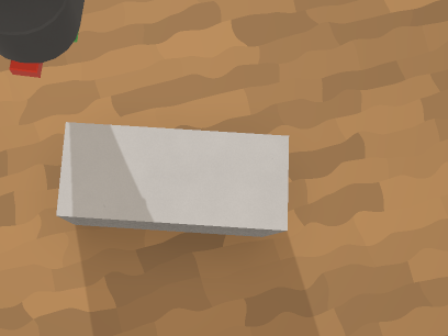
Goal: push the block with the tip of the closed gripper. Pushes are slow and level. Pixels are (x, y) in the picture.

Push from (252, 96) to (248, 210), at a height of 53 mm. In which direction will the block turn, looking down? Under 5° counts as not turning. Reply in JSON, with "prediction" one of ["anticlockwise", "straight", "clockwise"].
{"prediction": "clockwise"}
